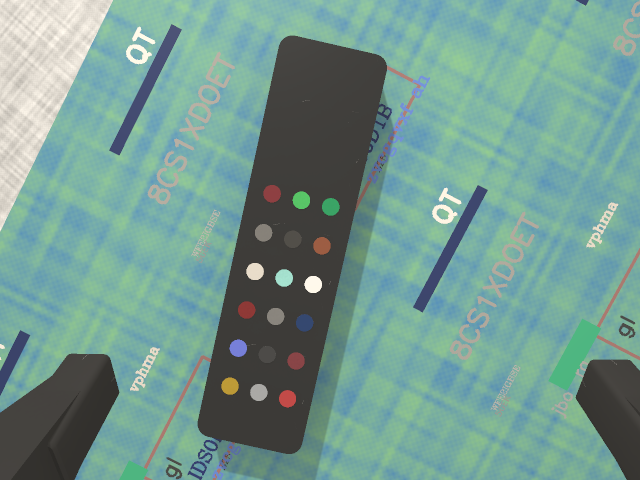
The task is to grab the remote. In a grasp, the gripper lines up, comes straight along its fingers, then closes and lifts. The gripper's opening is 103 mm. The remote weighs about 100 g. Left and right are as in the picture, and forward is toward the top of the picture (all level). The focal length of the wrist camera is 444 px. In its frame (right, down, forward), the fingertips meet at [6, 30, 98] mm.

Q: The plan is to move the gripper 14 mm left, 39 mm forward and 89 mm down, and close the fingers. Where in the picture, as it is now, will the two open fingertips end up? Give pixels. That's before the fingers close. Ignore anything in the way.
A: [178, 208] and [424, 210]

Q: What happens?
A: It's held firmly, and lifts cleanly.
